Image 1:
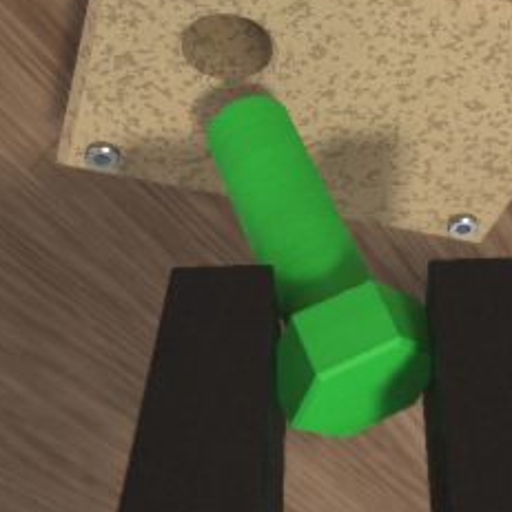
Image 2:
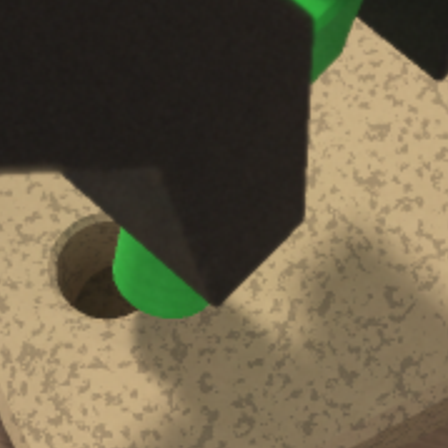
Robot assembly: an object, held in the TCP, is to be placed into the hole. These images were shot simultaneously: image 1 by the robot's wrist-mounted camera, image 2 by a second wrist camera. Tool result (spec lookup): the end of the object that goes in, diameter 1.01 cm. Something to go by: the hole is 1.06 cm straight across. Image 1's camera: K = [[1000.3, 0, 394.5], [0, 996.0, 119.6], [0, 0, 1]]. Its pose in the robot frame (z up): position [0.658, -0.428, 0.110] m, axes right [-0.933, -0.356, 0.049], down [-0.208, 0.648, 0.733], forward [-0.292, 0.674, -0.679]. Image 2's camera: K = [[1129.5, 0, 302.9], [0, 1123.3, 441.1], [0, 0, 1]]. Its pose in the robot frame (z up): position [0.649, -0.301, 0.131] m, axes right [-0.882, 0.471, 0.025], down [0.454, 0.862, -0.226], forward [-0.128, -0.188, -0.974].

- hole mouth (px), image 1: (226, 52)
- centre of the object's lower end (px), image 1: (246, 124)
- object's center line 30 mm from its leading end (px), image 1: (340, 328)
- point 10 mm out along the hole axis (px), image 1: (221, 114)
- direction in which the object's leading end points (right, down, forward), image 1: [-0.41, -0.67, 0.62]
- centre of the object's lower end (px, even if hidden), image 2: (165, 278)
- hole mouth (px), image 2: (107, 267)
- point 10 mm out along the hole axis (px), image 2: (91, 226)
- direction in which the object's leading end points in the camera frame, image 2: [-0.26, 0.47, 0.84]
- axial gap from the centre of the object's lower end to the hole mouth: 5 mm
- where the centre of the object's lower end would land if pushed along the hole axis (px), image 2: (170, 297)
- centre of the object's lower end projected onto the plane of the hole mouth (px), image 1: (248, 93)

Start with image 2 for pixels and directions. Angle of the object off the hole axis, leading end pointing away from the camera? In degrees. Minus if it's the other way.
-11

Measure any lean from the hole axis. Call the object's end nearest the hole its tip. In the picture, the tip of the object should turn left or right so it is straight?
right

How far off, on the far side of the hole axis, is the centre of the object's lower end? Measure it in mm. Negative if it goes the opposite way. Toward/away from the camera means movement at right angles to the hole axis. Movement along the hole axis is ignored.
-5

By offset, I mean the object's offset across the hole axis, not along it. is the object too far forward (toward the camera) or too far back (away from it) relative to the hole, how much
too far forward, 5 mm

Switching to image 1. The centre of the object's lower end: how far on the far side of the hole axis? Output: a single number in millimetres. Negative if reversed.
7

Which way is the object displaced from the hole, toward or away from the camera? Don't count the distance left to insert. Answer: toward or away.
away

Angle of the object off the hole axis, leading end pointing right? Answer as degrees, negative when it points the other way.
-21

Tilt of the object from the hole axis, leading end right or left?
left

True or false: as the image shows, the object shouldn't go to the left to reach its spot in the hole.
False
